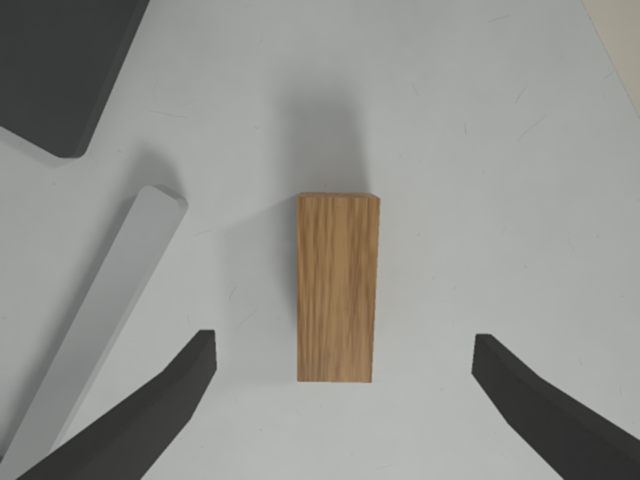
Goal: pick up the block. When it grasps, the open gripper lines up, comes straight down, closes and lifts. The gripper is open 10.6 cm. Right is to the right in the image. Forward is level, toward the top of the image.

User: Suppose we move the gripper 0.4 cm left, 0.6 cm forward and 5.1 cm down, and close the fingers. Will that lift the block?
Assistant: Yes

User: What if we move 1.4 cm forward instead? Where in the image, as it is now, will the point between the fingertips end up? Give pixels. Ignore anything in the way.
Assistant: [344, 320]

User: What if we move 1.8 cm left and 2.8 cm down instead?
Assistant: [303, 323]

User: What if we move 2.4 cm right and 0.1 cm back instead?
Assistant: [402, 355]

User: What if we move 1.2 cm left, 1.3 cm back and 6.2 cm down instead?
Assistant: [317, 317]
